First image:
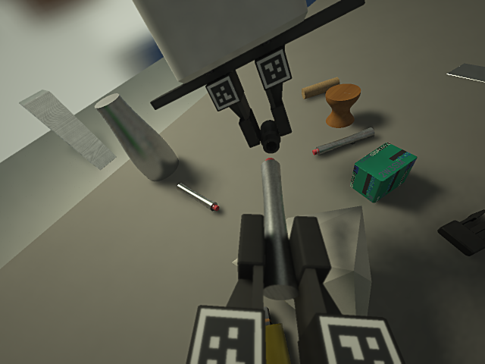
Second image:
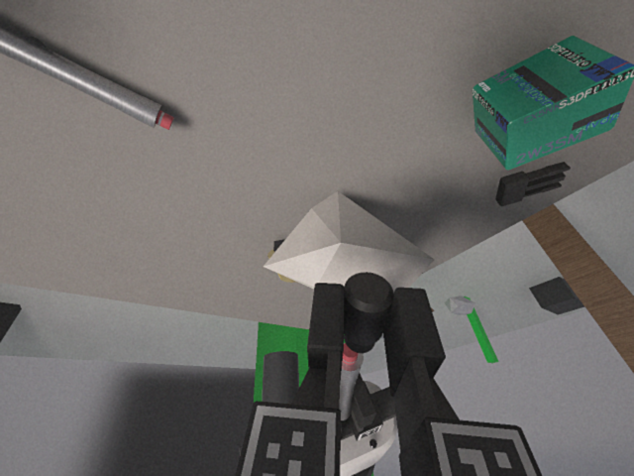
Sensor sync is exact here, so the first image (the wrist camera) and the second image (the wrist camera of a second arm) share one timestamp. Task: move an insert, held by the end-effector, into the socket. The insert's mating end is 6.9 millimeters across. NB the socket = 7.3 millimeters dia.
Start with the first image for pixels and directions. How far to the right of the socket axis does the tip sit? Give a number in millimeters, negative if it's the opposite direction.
-1.7

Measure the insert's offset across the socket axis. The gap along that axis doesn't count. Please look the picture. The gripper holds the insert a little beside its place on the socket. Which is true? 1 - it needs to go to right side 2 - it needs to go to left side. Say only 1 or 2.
1

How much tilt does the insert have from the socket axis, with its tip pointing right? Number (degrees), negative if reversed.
0

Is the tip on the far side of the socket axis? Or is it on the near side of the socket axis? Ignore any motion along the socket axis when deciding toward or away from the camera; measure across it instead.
Far side

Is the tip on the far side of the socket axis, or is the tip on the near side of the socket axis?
Far side

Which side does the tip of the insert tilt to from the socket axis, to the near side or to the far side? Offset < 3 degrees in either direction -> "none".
none
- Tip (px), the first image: (270, 162)
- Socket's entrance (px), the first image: (271, 146)
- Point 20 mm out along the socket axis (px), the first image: (272, 162)
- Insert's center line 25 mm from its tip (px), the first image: (272, 187)
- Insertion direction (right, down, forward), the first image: [0.06, -0.63, 0.77]
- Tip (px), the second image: (350, 349)
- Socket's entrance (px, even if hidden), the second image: (359, 337)
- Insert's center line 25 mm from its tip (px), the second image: (346, 373)
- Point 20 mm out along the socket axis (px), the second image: (355, 361)
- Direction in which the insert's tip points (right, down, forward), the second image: [-0.01, -0.75, -0.67]
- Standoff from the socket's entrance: 14.6 mm
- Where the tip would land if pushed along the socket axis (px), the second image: (352, 331)
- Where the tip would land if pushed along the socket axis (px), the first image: (269, 150)
